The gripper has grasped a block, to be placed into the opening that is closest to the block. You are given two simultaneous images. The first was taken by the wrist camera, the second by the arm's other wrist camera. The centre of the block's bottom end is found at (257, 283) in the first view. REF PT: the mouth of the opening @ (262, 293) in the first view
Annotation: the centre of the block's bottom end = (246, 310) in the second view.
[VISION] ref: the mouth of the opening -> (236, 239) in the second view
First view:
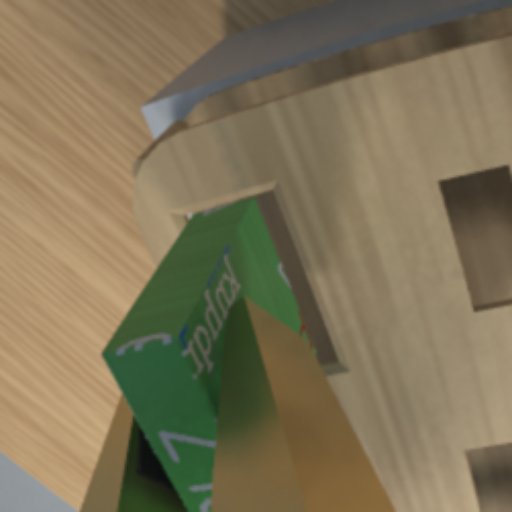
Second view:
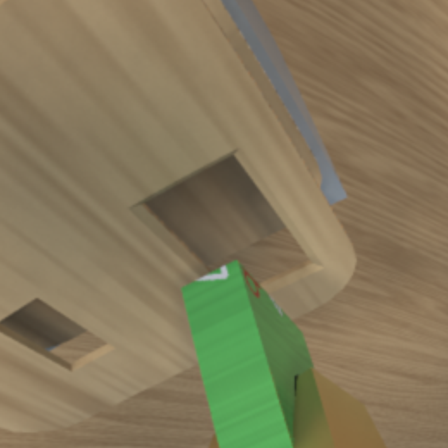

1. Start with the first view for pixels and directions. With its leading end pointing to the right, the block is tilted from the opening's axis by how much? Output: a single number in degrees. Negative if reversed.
0
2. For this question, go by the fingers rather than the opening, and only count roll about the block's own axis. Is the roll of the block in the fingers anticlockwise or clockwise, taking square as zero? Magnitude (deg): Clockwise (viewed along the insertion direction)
Clockwise, 20 degrees
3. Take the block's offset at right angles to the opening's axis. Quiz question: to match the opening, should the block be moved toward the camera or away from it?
Away from it
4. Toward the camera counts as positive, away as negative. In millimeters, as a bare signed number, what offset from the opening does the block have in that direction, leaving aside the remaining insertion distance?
8.9
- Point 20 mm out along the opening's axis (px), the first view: (241, 346)
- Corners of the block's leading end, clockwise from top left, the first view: (197, 214), (253, 198), (313, 349), (261, 360)
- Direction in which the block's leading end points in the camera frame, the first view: [0.22, -0.57, 0.79]
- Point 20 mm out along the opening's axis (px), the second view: (259, 317)
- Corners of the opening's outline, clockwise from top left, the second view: (142, 209), (235, 158), (314, 267), (238, 303)
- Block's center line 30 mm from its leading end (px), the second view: (284, 438)
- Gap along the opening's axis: 11.7 mm
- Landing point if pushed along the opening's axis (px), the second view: (234, 267)
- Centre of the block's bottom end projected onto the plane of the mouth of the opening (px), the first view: (269, 255)
